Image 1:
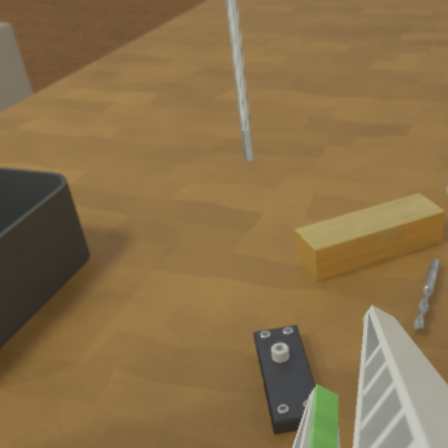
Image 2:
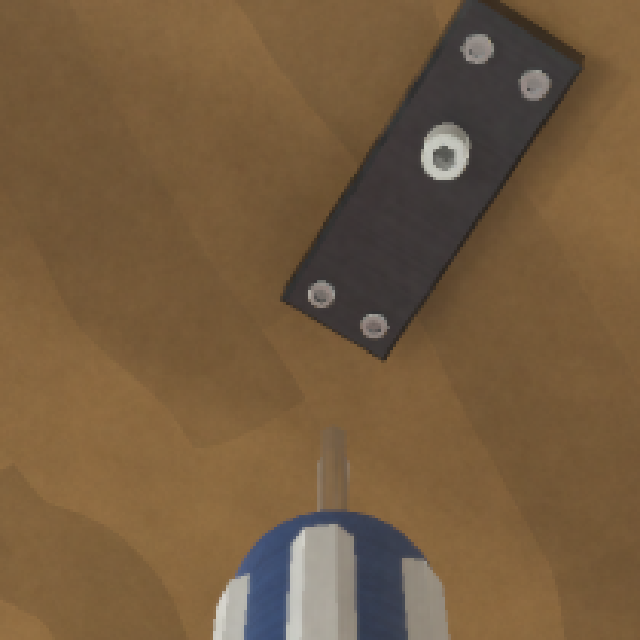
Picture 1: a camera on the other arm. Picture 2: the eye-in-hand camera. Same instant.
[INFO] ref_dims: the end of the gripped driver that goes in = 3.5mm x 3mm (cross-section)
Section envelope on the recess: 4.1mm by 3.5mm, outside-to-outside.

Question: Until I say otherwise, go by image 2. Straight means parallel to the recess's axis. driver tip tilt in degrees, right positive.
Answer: -5
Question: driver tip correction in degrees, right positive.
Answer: 5
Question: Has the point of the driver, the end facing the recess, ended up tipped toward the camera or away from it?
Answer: Away from it
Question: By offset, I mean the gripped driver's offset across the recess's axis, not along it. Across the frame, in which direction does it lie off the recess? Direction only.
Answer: left
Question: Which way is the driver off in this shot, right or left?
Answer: It's off to the left.
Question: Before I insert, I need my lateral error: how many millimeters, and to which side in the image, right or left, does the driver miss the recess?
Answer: 5.8 mm, left
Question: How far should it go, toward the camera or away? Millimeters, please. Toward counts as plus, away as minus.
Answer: +3.9 mm
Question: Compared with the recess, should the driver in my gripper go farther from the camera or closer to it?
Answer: It should go closer to the camera.
